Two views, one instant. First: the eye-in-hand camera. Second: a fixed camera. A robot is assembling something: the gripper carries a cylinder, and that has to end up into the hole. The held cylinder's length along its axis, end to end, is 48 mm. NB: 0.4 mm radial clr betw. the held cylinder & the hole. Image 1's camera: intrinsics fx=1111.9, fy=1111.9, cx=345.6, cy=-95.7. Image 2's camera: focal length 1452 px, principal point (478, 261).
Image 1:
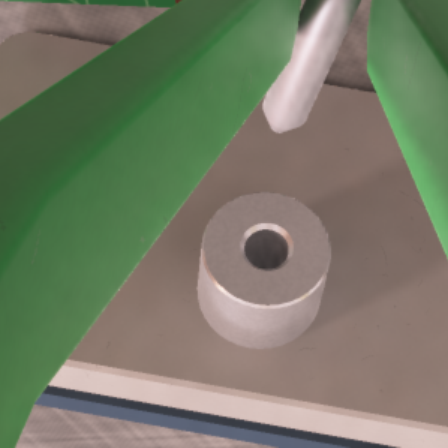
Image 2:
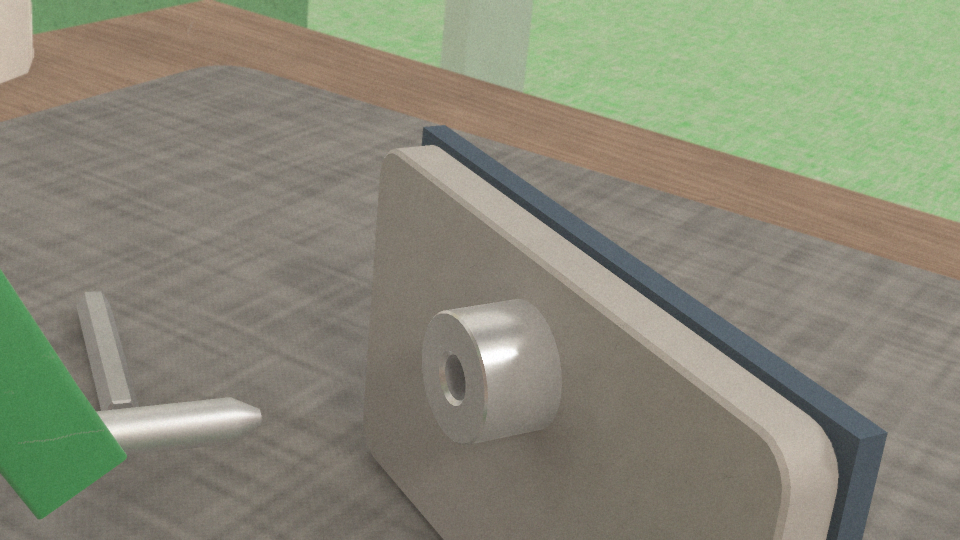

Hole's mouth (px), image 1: (267, 246)
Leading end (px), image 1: (278, 125)
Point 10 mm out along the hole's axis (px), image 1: (272, 215)
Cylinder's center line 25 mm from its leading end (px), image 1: (323, 21)
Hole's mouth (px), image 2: (452, 378)
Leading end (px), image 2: (259, 417)
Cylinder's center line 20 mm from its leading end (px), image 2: (129, 431)
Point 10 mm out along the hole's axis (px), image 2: (398, 388)
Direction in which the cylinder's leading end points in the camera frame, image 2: [0.94, -0.07, 0.34]
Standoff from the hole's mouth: 34.9 mm
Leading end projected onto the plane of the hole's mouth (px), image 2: (456, 380)
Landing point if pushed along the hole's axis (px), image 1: (258, 246)
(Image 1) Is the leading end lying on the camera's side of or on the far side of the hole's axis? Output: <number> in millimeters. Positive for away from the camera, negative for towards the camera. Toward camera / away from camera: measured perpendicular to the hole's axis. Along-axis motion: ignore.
-0.3
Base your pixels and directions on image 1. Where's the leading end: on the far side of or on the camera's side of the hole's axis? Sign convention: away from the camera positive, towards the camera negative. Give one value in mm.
-0.3
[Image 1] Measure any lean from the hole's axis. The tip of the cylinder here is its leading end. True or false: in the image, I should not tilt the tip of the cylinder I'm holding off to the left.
True
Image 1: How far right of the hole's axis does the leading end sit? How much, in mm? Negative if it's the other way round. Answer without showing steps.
-1.4
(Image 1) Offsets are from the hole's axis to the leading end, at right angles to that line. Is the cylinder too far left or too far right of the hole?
left
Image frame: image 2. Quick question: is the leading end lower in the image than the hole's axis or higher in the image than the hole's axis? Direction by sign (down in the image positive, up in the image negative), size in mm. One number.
0.5
